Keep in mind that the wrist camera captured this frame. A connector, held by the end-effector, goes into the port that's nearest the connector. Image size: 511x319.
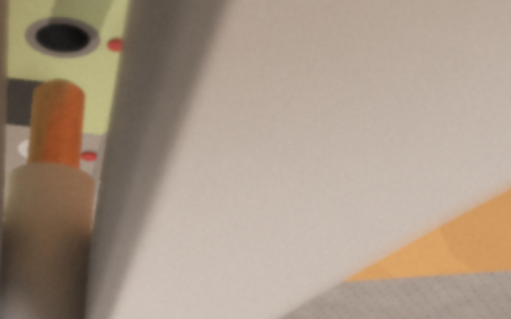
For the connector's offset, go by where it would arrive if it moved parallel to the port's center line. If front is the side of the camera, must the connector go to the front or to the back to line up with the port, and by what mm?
To the front, 3.8 mm.
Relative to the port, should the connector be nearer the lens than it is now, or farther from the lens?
Nearer
